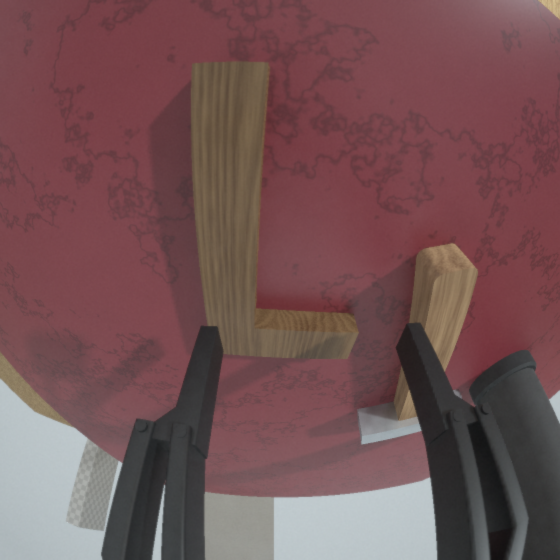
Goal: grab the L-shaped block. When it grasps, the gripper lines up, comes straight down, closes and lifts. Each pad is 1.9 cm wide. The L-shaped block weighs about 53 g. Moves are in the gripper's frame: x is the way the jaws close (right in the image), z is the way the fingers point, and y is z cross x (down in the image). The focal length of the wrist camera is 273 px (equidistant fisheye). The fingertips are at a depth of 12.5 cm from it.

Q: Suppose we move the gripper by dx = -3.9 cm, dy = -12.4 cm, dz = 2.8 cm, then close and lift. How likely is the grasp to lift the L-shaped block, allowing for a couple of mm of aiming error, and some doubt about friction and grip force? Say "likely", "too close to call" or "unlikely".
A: too close to call

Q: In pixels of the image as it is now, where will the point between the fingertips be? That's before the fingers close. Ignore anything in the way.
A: (217, 41)

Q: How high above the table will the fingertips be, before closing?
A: 0.7 cm

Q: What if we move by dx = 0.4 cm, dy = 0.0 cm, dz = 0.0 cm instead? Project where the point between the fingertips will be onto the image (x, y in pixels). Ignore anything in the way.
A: (321, 340)

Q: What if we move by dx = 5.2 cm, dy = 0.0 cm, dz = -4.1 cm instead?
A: (442, 406)

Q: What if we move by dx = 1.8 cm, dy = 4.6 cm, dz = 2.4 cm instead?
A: (331, 355)

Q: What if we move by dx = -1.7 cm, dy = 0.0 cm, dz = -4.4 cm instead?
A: (276, 431)

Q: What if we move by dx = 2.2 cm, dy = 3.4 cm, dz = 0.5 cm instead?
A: (346, 369)

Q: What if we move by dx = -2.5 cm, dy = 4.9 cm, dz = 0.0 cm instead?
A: (265, 390)

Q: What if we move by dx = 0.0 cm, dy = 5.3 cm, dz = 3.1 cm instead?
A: (303, 354)
